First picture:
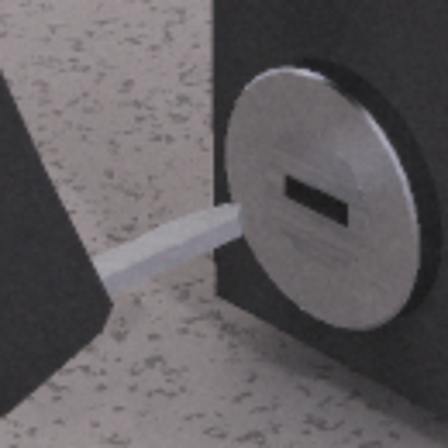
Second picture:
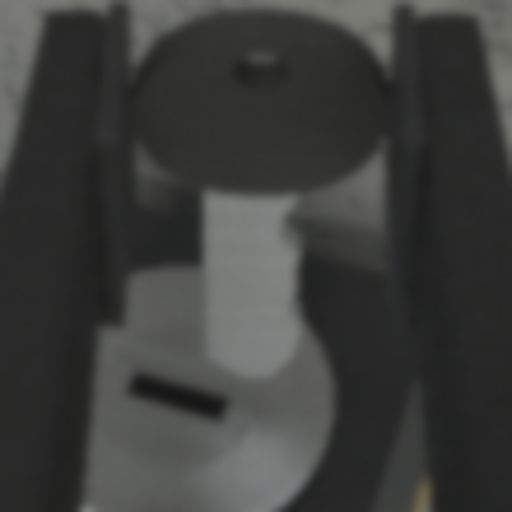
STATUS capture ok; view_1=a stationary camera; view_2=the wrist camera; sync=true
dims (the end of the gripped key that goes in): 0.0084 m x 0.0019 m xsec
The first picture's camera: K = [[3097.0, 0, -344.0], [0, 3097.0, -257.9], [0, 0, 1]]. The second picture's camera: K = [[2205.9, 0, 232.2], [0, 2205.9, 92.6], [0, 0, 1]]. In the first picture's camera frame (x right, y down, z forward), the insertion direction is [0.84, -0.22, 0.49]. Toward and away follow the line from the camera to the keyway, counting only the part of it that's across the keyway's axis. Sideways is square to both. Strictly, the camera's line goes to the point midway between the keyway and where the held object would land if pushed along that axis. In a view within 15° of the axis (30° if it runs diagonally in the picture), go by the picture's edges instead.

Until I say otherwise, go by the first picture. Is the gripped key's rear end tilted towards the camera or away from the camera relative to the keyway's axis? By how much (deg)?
away, 2.1°
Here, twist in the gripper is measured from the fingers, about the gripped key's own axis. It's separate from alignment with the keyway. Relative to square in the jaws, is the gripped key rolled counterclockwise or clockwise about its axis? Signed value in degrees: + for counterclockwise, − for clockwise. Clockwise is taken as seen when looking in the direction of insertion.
0.0
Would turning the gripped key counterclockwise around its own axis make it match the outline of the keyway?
no
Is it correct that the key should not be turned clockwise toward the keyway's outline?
No
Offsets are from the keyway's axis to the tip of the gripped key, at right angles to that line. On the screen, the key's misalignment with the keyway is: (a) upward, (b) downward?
(a) upward
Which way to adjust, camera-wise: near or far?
Near.
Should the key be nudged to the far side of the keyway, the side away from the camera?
No
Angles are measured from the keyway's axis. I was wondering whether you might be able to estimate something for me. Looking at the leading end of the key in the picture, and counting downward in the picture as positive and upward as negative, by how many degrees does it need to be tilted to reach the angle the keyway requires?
+2.3°
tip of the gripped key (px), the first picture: (235, 213)
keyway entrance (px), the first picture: (316, 200)
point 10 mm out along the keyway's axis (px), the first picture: (241, 230)
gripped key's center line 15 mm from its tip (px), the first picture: (121, 265)
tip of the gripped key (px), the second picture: (256, 366)
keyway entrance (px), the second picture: (178, 396)
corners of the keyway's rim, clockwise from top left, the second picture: (134, 369), (231, 398), (222, 423), (124, 394)
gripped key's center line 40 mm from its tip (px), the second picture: (261, 70)
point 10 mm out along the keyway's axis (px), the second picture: (172, 339)
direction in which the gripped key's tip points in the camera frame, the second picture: [0.00, 0.62, 0.78]
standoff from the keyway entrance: 0.48 cm
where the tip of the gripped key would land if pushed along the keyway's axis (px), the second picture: (257, 393)
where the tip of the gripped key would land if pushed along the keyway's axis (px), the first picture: (270, 199)
